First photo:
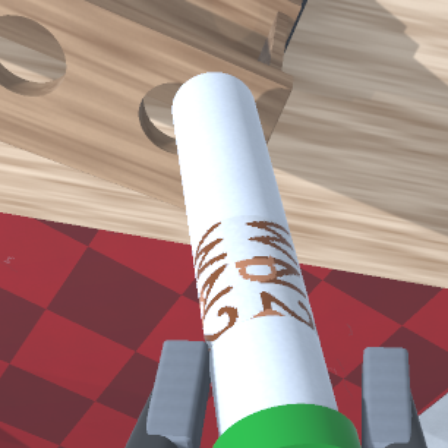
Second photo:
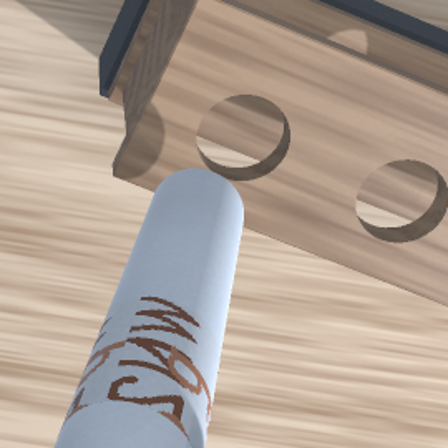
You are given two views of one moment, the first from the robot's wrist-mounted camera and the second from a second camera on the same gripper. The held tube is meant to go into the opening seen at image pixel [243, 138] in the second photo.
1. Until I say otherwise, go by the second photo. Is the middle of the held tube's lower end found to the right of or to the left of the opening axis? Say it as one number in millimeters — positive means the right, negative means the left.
-12
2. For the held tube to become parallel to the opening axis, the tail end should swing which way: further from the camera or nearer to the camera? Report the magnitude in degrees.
further, 6°
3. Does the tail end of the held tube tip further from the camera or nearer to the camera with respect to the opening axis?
nearer
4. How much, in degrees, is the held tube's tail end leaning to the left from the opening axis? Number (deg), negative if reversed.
12
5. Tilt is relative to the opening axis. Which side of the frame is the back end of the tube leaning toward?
Left
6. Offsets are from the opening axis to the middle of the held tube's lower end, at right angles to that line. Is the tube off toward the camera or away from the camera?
away from the camera
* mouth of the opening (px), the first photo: (179, 120)
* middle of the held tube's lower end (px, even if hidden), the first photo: (213, 108)
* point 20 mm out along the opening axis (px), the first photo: (165, 170)
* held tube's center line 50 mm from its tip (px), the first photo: (246, 264)
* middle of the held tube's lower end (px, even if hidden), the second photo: (198, 209)
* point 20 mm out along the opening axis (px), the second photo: (260, 182)
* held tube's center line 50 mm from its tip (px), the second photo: (155, 360)
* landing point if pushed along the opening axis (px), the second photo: (192, 183)
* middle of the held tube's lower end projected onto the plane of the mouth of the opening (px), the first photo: (219, 82)
